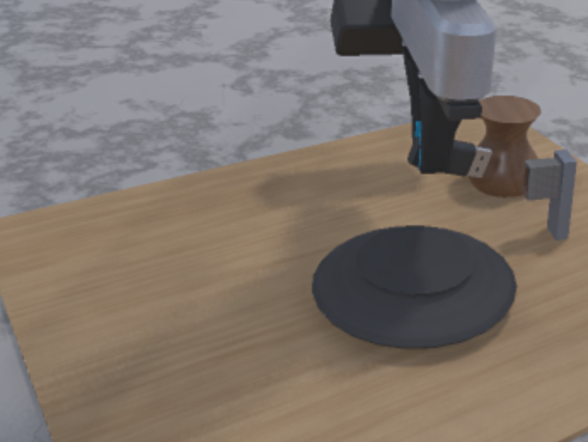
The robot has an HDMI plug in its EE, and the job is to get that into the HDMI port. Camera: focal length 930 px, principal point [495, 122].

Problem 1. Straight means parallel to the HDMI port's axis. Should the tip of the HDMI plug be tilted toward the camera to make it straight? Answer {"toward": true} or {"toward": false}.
{"toward": true}

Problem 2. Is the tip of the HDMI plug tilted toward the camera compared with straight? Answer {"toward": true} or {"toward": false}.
{"toward": false}

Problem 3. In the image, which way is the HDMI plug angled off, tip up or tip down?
Tip down

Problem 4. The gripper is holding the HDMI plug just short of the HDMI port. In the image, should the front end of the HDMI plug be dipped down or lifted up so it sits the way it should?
up

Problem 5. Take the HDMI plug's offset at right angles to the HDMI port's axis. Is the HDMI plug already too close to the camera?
No

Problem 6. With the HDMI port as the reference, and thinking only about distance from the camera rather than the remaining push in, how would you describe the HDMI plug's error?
Further from the camera than the target

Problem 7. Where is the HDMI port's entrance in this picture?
[526, 180]

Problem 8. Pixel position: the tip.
[485, 162]

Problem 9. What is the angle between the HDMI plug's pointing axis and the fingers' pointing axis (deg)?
72°

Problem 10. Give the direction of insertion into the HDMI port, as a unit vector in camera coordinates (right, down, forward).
[0.95, -0.08, 0.31]

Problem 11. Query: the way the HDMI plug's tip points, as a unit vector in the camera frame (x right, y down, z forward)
[0.84, 0.17, 0.51]

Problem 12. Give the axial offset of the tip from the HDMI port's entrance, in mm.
14.8 mm

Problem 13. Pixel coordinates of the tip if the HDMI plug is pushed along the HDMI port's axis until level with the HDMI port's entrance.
[515, 160]

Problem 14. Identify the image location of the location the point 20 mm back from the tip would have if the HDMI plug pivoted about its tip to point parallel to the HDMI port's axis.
[444, 166]
